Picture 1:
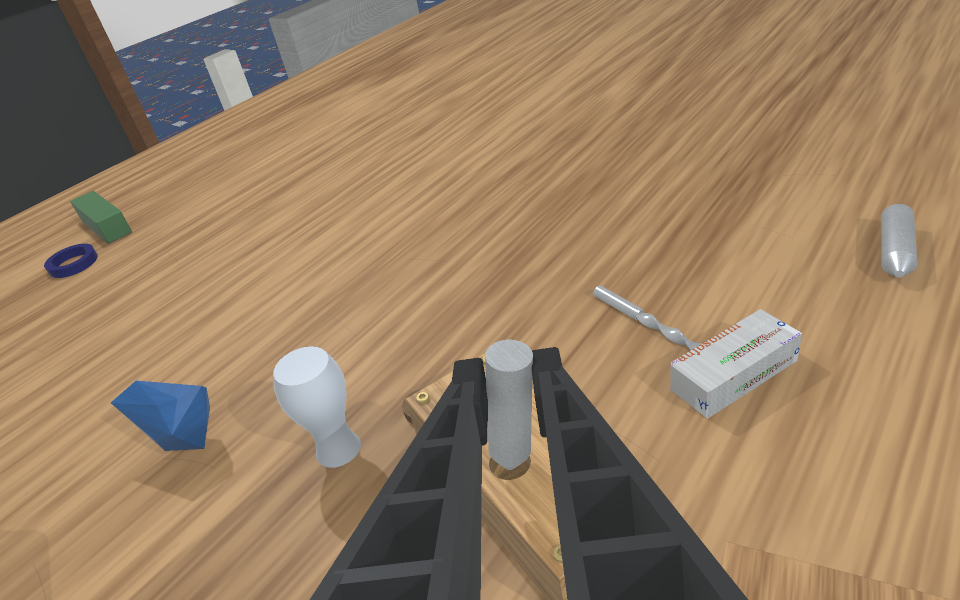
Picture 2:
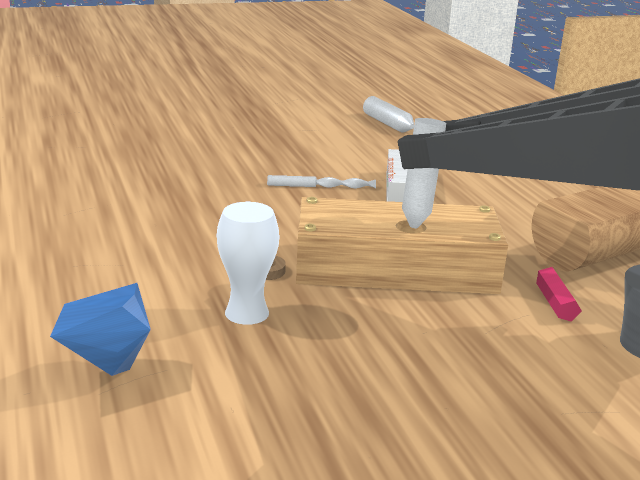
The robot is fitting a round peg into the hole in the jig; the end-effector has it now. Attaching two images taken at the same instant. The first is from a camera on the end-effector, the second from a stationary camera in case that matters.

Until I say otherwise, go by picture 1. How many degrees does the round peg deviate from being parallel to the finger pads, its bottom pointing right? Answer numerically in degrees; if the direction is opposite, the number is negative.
-7
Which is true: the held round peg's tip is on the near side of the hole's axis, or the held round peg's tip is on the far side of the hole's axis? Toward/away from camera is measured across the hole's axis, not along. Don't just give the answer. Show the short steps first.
Picture 1: bottom at (509, 465), hole at (509, 462)
Picture 2: bottom at (414, 226), hole at (411, 226)
Let g be the gap along the axis, d the offset away from picture 1's camera, and s the offset to the right in picture 1
s ≈ -0.2 mm
In picture 1 it looks -1.0 mm out along the axis: 0.63 g + 0.78 d = -1.0
In picture 2 it looks 0.1 mm out along the axis: 0.91 g + 0.14 d + 0.4 s = 0.1
Solving: g = 0.5 mm, d = -1.6 mm
=> Near side
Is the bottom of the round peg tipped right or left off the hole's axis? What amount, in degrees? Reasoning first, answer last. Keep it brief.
Bottom at (509, 465)
50 mm back along its center line: (509, 357)
If it were straight, that would be at (487, 360)
The difference has a component of 21.3 px right
At about 3.33 px/mm, that's 21.3 / 3.33 = 6.4 mm
Its top leans asin(6.4 / 50) = 7° that way, so its bottom points left
=> Left, 7°
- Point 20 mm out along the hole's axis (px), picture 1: (501, 424)
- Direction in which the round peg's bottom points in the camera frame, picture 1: [0.03, 0.79, 0.61]
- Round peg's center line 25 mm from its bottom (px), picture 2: (422, 176)
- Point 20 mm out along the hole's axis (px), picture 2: (415, 188)
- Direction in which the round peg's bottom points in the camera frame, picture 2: [-0.11, 0.93, 0.34]
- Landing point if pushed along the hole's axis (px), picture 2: (414, 227)
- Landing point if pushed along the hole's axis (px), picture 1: (510, 466)
